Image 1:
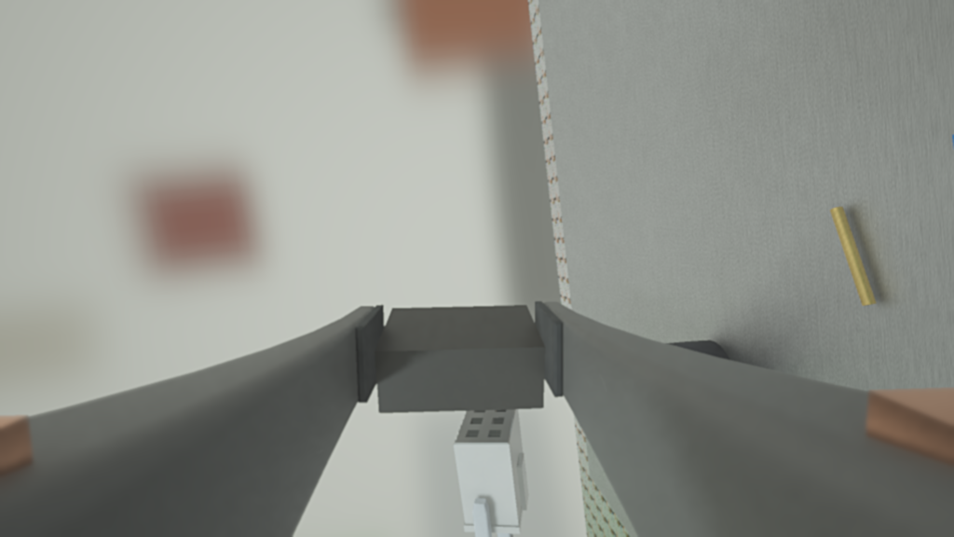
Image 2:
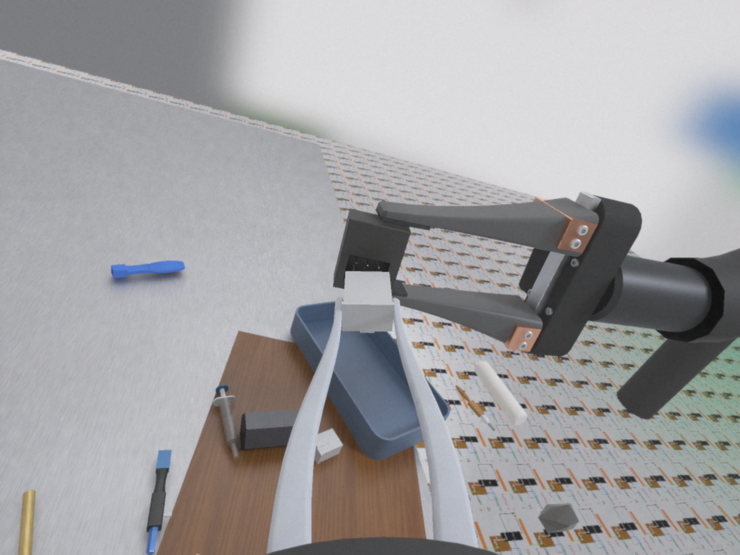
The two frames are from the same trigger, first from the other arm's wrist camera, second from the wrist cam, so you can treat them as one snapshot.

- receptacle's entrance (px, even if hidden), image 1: (485,379)
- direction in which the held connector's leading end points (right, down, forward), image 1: [-0.12, -0.96, -0.24]
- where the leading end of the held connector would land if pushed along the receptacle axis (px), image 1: (487,379)

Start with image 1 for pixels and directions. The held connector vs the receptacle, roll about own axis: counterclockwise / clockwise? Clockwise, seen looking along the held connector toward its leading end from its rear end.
counterclockwise
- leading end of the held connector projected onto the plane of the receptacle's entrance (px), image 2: (366,272)
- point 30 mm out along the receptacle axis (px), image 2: (368,301)

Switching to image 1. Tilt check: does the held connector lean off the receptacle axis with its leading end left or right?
left

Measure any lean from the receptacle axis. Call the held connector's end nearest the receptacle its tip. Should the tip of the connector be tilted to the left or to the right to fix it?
The tip should be tilted to the right.
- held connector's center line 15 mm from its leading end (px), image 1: (493,467)

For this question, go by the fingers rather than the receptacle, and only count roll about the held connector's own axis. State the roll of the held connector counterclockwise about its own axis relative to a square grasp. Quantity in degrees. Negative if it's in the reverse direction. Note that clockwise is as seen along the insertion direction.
0

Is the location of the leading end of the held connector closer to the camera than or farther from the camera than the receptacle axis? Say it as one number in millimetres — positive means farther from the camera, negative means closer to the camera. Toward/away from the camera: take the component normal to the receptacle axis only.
0.1

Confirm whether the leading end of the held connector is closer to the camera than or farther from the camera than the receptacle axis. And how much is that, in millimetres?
0.1 mm farther
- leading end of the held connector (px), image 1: (487,420)
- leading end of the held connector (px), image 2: (366,283)
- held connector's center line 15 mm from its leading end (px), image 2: (367,302)
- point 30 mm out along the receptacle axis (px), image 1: (486,476)
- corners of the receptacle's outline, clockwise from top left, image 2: (349,254), (390,263), (382,288), (342,280)
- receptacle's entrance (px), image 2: (366,271)
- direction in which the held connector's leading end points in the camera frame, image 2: [-0.02, -0.55, 0.83]

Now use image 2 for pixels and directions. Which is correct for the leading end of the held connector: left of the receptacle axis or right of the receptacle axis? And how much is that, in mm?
0.2 mm left
